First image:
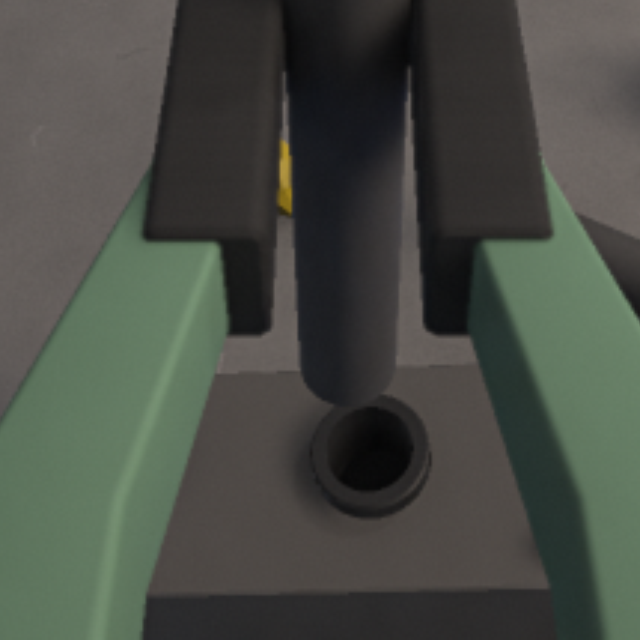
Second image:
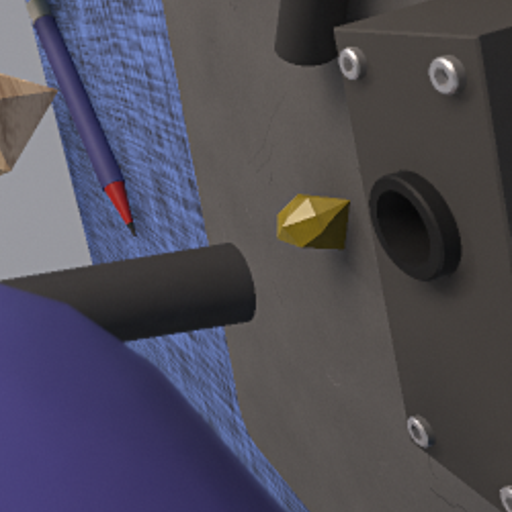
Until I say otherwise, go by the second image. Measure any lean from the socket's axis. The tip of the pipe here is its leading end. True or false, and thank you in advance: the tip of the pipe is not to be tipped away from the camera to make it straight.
True
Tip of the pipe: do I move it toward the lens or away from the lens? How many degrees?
Toward the lens, 2.5°
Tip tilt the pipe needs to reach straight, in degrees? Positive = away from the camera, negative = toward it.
-2.5°
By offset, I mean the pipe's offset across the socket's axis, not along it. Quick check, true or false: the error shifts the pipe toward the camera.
True
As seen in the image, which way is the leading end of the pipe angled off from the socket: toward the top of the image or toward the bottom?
bottom
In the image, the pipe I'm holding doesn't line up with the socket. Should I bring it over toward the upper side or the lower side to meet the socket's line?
upper
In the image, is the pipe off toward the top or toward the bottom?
Bottom
